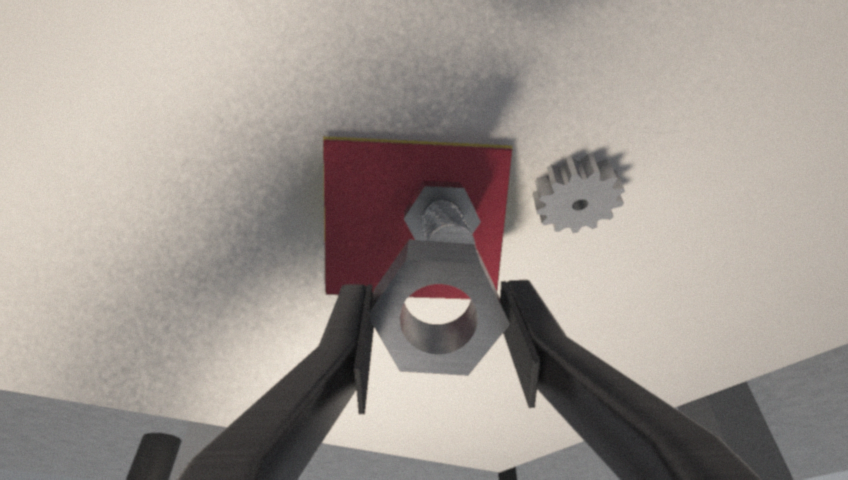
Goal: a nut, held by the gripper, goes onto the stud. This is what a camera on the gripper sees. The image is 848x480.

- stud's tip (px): (450,248)
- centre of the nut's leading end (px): (437,293)
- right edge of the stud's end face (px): (473,243)
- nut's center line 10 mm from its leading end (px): (438,308)
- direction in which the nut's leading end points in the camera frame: [0.00, -0.30, 0.95]
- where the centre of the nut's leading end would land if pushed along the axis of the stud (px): (429,247)
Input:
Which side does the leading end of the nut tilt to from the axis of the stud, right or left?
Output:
right
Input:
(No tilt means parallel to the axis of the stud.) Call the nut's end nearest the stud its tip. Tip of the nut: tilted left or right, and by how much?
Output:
Right by 2°
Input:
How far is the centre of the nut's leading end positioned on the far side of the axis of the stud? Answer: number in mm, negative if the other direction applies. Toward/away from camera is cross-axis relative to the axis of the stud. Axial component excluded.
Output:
-2.4
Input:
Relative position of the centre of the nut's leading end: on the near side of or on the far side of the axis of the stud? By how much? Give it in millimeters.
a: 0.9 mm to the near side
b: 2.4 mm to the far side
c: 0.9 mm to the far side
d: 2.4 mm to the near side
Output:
d
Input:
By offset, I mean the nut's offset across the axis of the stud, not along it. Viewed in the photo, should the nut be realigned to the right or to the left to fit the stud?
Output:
Right
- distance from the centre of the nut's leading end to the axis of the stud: 8.3 mm
